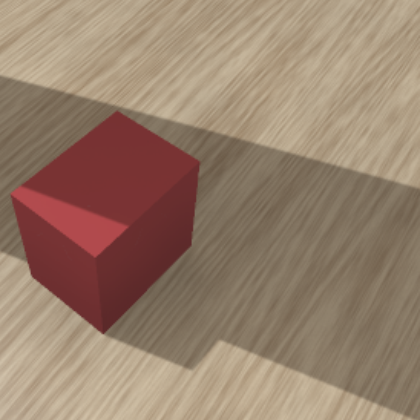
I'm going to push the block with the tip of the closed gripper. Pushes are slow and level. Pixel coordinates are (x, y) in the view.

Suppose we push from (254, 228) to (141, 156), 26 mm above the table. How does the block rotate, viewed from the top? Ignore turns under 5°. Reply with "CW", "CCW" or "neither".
CCW
